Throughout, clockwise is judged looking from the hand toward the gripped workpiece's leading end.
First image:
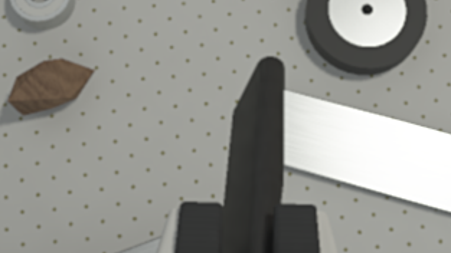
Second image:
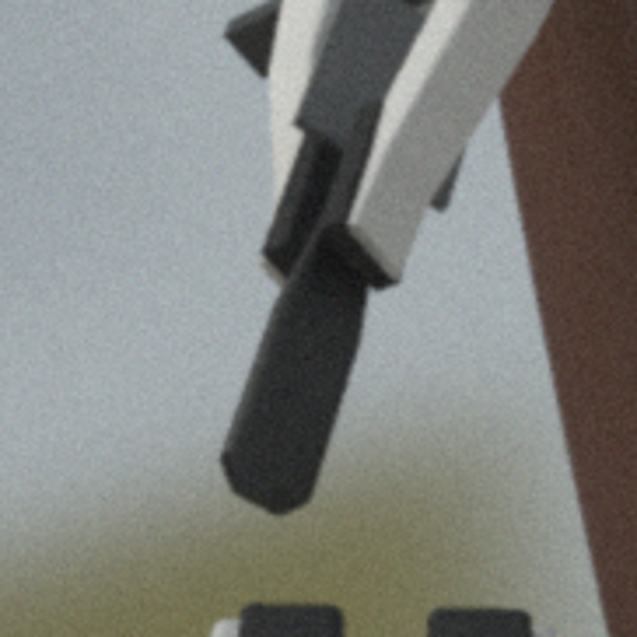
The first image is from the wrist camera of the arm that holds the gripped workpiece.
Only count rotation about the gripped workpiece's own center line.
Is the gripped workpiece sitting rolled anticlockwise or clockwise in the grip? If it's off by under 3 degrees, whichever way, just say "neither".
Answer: Clockwise
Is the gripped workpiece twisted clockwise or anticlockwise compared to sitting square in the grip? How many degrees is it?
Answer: 22.1 degrees clockwise
